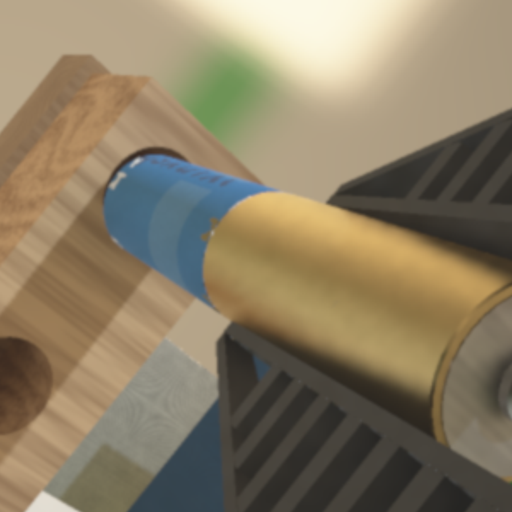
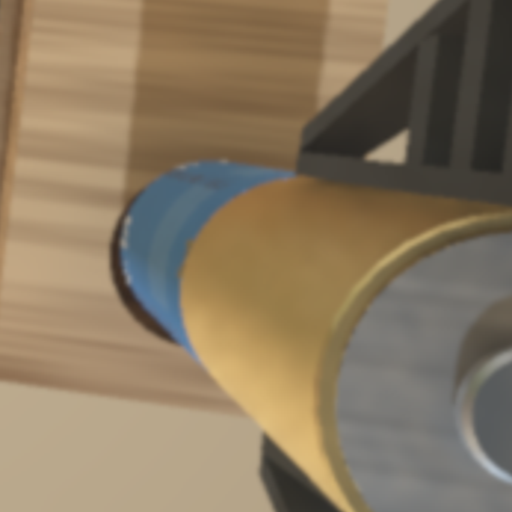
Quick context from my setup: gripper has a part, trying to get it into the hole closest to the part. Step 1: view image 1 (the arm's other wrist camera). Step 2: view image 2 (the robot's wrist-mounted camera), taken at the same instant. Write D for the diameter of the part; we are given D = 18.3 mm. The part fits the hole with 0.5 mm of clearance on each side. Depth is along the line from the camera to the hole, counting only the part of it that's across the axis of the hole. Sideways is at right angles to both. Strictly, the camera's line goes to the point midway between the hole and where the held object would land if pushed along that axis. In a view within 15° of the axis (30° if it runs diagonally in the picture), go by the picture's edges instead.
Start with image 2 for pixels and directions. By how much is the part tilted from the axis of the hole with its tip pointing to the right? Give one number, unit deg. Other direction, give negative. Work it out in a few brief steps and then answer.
Tip at [211, 248]
50 mm back along its center line: [399, 345]
If it were straight, that would be at [397, 347]
The difference has a component of 2.0 px to the right
At about 18.15 px/mm, that's 2.0 / 18.15 = 0.1 mm
Its back end leans asin(0.1 / 50) = 0° that way
Answer: 0

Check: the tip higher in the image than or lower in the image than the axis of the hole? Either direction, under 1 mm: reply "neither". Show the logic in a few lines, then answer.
Tip at [211, 248], hole at [203, 258]
Gap along the axis ≈ 1.5 mm
Pushed straight in, it lands at [208, 246]
Its miss has a component of 12.0 px toward the top of the picture
Scale that way ≈ 9.47 px/mm
Offset = 12.0 / 9.47 = 1.3 mm
Answer: higher

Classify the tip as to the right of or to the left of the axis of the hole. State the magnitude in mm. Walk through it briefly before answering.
Tip at [211, 248], hole at [203, 258]
Gap along the axis ≈ 1.5 mm
Pushed straight in, it lands at [208, 246]
Its miss has a component of 5.4 px to the right
Scale that way ≈ 9.93 px/mm
Offset = 5.4 / 9.93 = 0.5 mm
Answer: 0.5 mm right
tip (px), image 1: [150, 205]
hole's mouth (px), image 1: [152, 199]
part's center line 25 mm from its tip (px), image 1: [233, 244]
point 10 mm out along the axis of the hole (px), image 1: [180, 211]
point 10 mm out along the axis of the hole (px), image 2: [225, 271]
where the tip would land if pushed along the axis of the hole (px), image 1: [146, 203]
